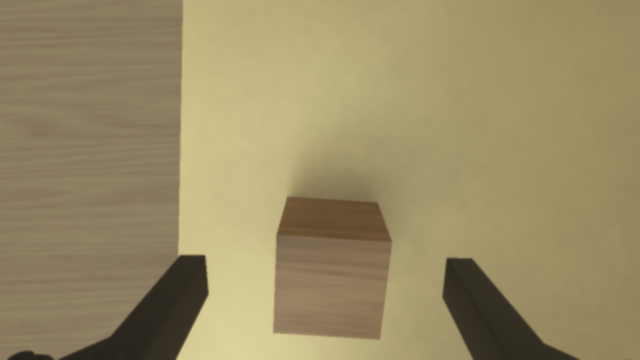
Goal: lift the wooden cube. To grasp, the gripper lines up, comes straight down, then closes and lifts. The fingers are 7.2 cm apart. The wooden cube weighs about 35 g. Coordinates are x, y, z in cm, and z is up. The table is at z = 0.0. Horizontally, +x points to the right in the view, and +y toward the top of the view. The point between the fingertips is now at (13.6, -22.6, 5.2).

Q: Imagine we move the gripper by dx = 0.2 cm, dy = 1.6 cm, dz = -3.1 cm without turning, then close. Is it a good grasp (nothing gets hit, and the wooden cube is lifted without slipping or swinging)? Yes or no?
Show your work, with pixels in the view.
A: Open fingertips: (234, 194) and (430, 196)
Their height above the table: 2.1 cm
Way in: clear.
Between the pads: nothing. They close 0.1 cm to the side of it.
Answer: No

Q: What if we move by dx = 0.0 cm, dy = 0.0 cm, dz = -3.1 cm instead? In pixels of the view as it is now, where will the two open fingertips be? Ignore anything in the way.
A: (230, 233) and (420, 235)
